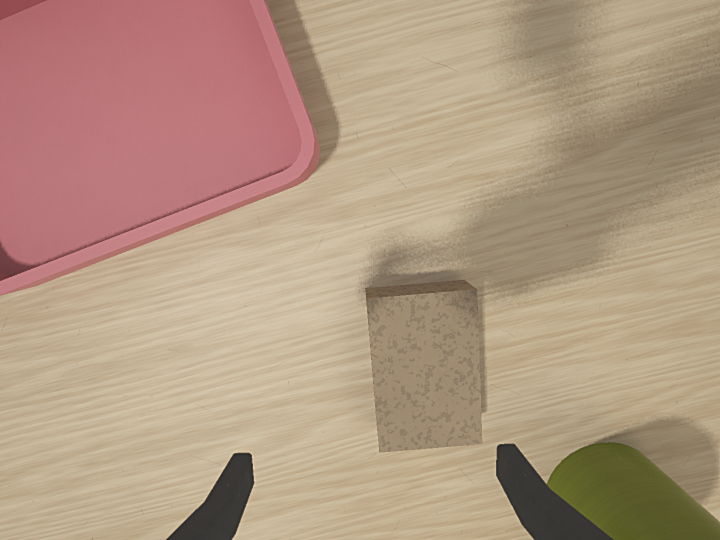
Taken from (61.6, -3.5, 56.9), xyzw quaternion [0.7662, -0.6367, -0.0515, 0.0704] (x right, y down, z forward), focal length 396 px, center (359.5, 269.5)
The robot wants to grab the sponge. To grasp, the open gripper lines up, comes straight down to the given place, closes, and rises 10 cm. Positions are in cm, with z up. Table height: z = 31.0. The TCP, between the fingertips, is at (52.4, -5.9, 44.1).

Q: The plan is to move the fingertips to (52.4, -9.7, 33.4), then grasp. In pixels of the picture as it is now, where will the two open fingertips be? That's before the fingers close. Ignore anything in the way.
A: (356, 366) and (495, 362)

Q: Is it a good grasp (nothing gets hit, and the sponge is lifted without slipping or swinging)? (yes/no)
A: yes
